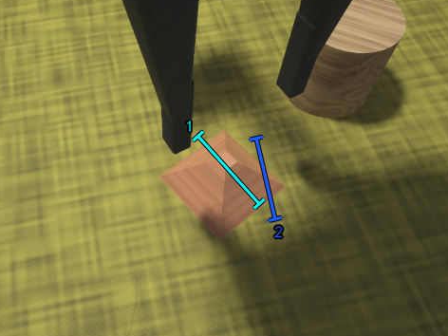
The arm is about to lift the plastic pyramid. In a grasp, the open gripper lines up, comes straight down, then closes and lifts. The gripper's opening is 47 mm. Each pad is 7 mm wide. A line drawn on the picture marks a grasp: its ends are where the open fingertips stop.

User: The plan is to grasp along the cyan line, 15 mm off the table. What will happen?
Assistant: It slips out of the fingers as they lift.
